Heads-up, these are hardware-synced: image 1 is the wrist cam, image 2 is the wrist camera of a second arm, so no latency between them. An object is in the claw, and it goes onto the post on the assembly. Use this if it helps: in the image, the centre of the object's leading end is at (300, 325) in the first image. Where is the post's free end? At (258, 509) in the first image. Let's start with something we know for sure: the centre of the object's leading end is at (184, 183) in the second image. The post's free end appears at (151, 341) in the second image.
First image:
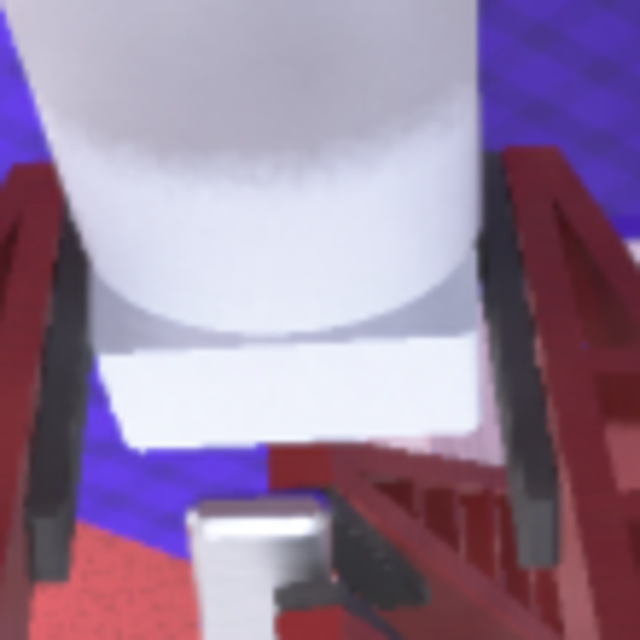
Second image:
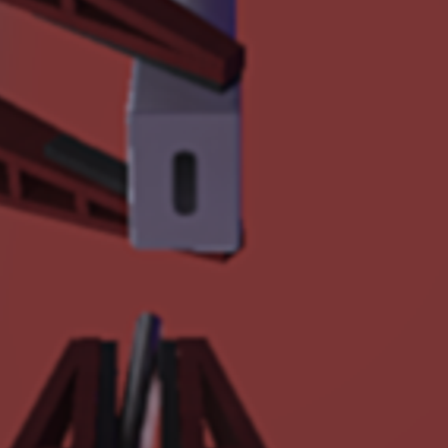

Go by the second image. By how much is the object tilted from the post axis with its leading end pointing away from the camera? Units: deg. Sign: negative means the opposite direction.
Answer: -4
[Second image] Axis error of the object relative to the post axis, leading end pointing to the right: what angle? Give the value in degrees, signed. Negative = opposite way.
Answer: 3
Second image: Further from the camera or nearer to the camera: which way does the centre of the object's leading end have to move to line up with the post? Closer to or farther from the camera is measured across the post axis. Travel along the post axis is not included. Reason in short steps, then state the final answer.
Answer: The second image: leading end at (184, 183), post at (151, 341)
The first image: leading end at (300, 325), post at (258, 509)
Let g be the gap along the axis, d the offset away from the second image's camera, and s the offset to the right in the second image
s ≈ 0.8 mm
In the second image it looks 20.0 mm out along the axis: 0.68 g - 0.73 d = 20.0
In the first image it looks 3.2 mm across the axis (right is positive): -0.99 d - 0.1 s = 3.2
Solving: g = 25.9 mm, d = -3.3 mm
Answer: Further
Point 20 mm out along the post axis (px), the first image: (250, 388)
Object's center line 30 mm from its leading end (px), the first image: (262, 112)
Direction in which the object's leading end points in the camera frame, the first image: [0.05, 0.55, 0.84]
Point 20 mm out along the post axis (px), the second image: (170, 231)
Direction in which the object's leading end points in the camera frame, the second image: [-0.04, 0.52, -0.85]
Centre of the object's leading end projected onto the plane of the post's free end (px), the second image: (162, 320)
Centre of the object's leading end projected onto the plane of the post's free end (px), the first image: (304, 488)
